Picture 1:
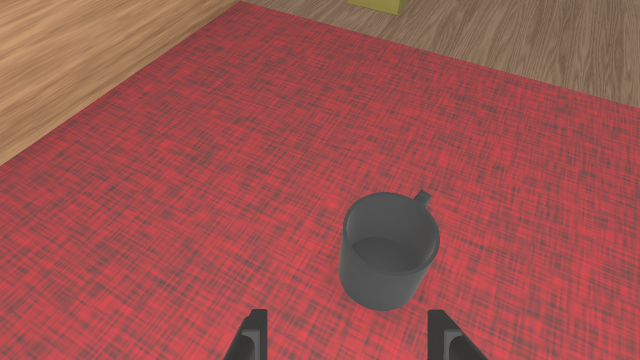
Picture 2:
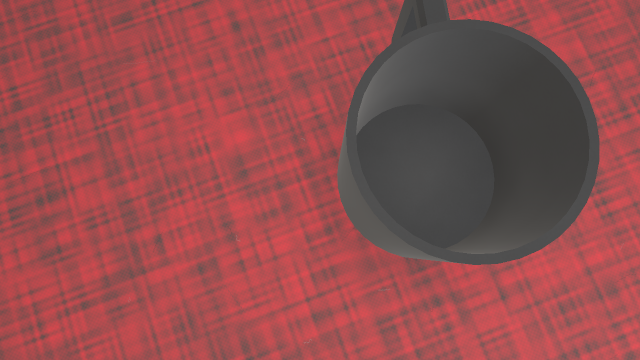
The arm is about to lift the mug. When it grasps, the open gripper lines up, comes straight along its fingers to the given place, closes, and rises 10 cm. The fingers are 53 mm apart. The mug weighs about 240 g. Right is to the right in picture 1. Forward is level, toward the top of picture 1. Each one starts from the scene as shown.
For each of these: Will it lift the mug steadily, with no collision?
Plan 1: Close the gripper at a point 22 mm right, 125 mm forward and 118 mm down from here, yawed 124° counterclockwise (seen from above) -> No
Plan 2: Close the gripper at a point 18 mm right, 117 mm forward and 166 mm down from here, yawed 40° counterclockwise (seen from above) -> Yes
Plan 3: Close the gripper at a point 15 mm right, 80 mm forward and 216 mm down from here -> No
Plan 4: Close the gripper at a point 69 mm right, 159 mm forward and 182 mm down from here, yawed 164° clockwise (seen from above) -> No
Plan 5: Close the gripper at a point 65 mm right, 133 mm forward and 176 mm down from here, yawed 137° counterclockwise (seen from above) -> No
